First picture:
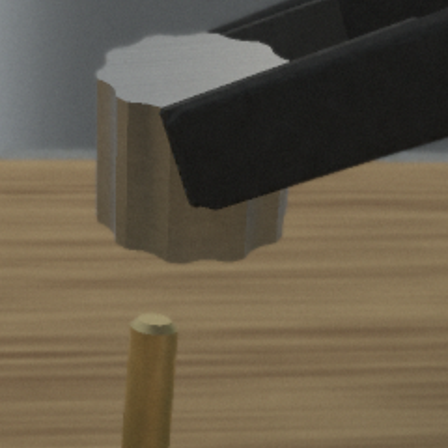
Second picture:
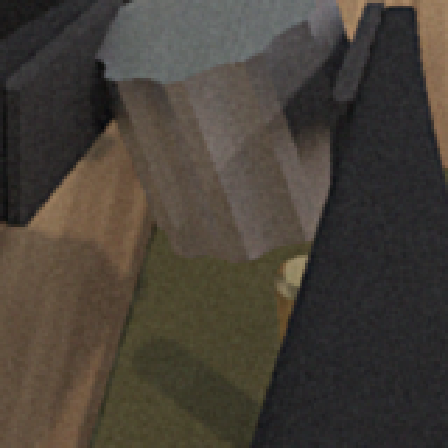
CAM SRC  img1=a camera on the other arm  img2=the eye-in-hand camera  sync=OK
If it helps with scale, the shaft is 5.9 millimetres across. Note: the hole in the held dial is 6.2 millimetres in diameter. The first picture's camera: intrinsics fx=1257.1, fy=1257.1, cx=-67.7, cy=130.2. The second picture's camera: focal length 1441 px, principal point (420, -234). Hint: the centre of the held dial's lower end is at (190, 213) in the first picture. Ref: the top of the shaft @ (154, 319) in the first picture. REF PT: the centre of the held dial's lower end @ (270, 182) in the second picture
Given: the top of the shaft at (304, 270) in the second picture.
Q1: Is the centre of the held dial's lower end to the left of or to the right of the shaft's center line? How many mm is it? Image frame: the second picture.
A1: left, 2.7 mm

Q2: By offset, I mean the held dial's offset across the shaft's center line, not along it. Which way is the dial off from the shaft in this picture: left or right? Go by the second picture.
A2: left
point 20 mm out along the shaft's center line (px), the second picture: (294, 112)

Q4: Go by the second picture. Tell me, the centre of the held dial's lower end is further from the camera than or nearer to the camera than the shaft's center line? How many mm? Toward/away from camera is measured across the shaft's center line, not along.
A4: nearer, 2.3 mm
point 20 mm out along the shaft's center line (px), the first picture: (166, 159)
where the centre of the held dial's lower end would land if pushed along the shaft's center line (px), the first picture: (181, 326)
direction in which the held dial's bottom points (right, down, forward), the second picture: [0.26, 0.91, 0.32]
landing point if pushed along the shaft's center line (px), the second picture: (278, 291)

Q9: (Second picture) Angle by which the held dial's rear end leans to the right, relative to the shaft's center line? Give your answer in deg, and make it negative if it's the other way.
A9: -14

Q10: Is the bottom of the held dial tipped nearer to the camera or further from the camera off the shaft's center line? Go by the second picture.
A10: nearer

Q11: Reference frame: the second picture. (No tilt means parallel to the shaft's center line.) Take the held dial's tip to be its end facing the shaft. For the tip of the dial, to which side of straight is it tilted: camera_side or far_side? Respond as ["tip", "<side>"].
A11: ["tip", "camera_side"]
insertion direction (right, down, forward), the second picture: [0.01, 0.89, 0.45]
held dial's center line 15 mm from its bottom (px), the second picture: (221, 45)
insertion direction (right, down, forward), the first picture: [-0.04, 0.98, 0.20]
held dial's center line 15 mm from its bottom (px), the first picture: (194, 99)
